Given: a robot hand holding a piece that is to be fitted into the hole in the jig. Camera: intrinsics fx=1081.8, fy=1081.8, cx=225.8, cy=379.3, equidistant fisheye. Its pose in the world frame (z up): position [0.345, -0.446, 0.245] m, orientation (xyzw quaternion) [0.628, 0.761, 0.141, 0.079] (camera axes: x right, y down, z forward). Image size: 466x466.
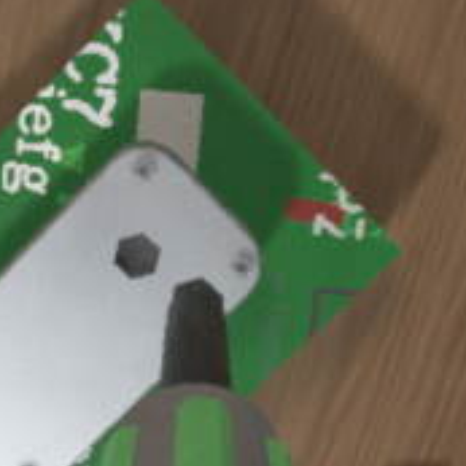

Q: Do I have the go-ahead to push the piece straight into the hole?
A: No. Turn the piece 2° clockwise, as seen from its tail end. Move the piece 10 mm left and 1 mm toward the top of the picture. Then guide it straight in.

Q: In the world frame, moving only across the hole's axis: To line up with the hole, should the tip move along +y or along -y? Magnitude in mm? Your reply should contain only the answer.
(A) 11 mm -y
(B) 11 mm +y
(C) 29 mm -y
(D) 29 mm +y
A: A

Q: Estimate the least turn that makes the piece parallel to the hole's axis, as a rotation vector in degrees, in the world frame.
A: [-2, -1, 0]

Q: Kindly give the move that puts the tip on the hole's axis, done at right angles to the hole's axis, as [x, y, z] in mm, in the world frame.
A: [0.6, -10.6, 0.0]

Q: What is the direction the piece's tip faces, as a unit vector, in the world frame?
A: [-0.01, 0.03, -1.00]
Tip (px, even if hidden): (195, 302)
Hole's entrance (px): (137, 256)
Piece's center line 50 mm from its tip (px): (195, 405)
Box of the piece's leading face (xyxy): [173, 280, 218, 324]
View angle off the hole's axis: 12°
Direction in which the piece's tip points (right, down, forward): [-0.03, -0.32, 0.95]

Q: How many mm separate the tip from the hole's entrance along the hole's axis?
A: Unclear when looking along the axis: probably 29 to 51 mm. A look from the side would settle it.
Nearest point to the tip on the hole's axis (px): (133, 295)
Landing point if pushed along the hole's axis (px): (190, 262)
